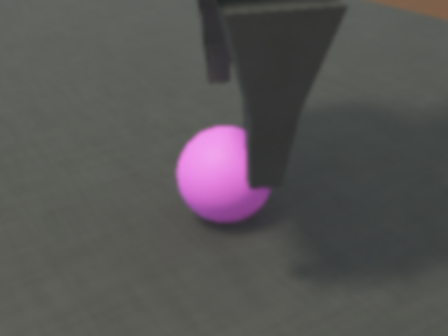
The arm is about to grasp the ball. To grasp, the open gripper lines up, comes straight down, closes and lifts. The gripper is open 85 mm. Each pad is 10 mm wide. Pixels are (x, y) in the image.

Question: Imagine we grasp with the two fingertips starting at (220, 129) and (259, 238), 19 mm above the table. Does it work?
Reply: Yes.
